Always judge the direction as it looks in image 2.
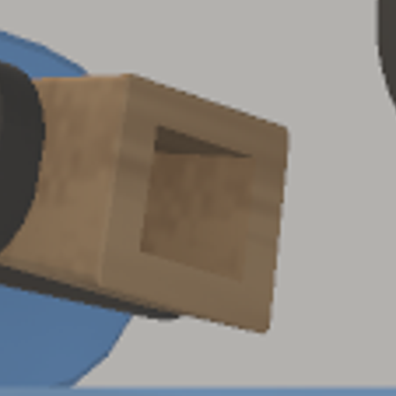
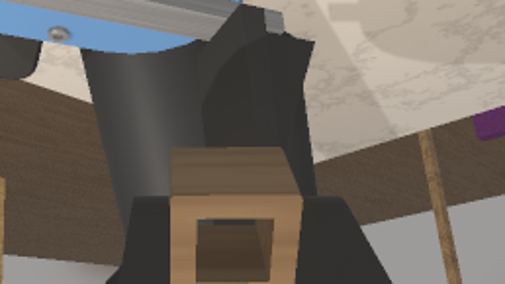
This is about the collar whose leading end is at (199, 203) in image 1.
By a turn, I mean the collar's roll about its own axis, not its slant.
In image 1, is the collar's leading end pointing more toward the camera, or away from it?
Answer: toward
